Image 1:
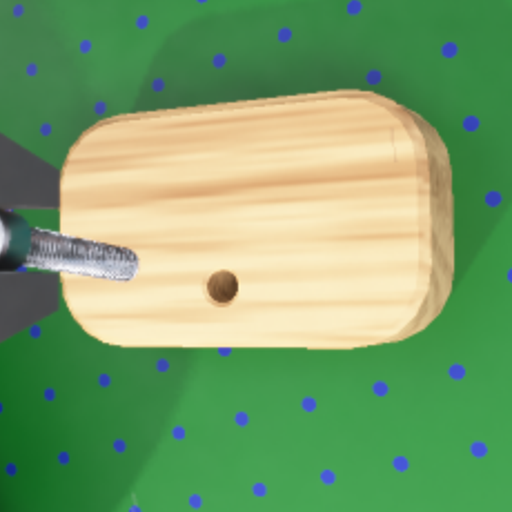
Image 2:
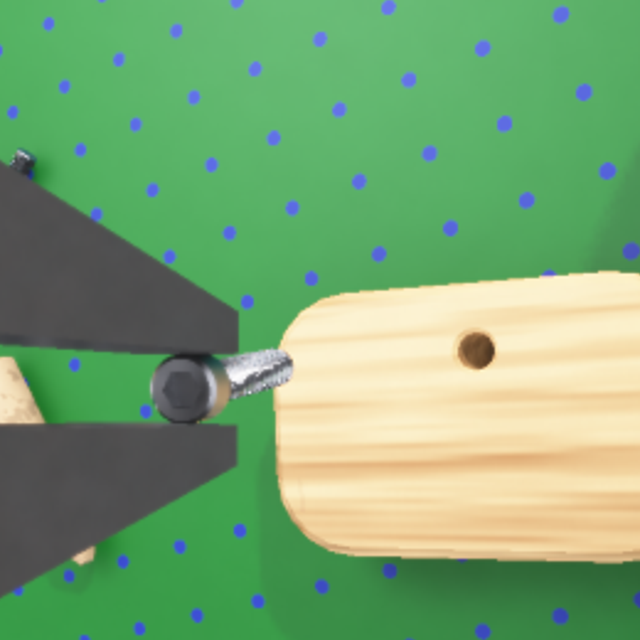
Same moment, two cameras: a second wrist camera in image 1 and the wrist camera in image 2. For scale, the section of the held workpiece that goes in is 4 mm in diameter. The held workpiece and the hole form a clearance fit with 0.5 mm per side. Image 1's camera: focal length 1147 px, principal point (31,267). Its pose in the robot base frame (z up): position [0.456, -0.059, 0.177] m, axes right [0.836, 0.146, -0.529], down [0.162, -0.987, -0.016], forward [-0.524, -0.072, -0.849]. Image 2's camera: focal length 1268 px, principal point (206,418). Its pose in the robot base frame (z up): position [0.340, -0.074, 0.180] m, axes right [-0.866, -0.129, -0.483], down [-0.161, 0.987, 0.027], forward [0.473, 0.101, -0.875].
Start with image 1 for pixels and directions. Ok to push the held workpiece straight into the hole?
Not yet. Tilt the held workpiece's rear end 5° toward the bottom of the picture and 6° nearer to the camera, pivoting on its tip. Move the held workpiece 2.5 mm toward the bottom of the picture and 7.2 mm further from the camera. Then guide it straight in.

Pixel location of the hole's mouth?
(221,286)

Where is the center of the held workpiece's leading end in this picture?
(125,265)

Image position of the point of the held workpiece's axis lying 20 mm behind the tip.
(14,243)

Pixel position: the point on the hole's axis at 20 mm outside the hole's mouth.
(163,286)

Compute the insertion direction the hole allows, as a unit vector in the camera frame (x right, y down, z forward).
[0.53, 0.02, 0.85]

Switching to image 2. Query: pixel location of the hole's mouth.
(474,351)

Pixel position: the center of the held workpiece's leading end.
(276,367)

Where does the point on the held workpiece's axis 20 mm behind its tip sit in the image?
(203,384)

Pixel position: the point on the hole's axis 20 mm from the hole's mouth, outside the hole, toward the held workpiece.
(424,347)

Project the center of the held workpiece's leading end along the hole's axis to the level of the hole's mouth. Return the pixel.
(422,370)

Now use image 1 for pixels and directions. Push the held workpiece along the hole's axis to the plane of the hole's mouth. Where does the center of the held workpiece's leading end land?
(267,270)

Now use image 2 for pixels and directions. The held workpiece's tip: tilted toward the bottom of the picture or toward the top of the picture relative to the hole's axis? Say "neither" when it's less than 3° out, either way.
up
